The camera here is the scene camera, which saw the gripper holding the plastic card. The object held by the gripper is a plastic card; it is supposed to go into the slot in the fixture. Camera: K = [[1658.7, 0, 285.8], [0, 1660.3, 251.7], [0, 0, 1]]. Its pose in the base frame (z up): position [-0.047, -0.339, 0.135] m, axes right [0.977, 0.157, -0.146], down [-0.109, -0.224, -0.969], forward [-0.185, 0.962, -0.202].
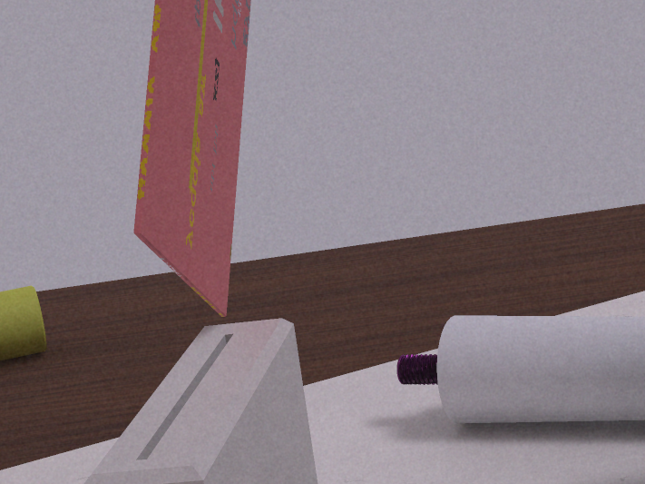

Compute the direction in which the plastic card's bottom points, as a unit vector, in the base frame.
[-0.13, -0.44, -0.89]

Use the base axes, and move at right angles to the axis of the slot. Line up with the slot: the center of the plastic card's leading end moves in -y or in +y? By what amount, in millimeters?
10 mm -y

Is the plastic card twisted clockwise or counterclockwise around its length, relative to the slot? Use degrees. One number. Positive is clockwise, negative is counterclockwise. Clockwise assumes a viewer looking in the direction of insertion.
-0.9

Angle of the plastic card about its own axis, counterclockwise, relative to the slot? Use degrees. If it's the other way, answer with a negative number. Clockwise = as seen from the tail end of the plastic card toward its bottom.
0.9

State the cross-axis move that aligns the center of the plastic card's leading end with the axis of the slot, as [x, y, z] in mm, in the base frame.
[1.0, -10.4, 0.0]

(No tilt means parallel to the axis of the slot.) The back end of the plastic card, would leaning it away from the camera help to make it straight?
No

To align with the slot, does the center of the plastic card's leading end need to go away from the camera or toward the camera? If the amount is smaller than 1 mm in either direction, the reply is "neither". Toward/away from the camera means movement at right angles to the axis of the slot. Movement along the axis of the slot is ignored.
Toward

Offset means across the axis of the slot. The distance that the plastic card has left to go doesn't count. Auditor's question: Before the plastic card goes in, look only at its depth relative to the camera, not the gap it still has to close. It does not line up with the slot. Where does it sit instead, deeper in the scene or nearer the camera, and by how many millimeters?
Deeper in the scene, 10 mm

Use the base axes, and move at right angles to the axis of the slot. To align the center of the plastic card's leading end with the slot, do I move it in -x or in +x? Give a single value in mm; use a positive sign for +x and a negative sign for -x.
1

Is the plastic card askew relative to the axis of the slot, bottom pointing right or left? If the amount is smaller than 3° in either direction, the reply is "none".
Left

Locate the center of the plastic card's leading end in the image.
(185, 280)

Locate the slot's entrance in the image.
(190, 389)

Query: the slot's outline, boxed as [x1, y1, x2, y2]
[137, 335, 232, 457]

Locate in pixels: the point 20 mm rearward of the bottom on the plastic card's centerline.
(196, 141)

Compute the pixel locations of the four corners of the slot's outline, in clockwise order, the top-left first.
(223, 336), (232, 335), (148, 456), (137, 457)

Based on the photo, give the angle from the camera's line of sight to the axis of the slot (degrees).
74.2

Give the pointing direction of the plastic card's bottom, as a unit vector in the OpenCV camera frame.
[-0.07, 0.97, -0.22]

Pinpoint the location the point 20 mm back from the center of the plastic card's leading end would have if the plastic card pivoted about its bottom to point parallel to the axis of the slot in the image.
(161, 138)

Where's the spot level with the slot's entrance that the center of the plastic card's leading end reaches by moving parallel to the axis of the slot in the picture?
(199, 367)
